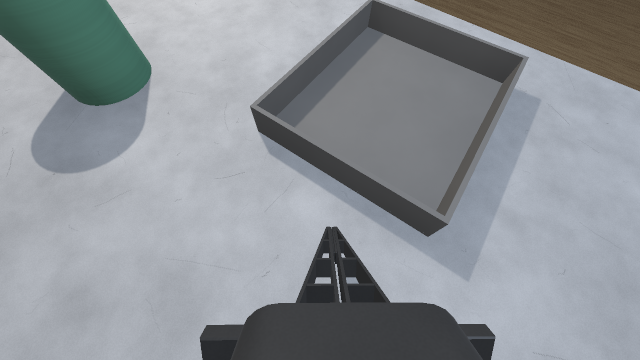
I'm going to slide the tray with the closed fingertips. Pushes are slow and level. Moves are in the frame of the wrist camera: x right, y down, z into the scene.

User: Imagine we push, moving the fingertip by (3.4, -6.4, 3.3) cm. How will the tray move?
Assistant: It slides along with almost no turn.

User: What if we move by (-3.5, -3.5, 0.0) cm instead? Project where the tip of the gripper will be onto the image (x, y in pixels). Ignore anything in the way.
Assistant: (281, 181)
